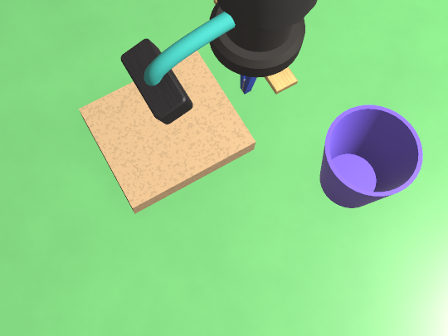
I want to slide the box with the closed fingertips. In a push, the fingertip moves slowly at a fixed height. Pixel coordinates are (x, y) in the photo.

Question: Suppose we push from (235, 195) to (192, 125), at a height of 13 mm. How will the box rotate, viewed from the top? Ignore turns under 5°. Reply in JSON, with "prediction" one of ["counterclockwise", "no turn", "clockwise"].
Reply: {"prediction": "counterclockwise"}
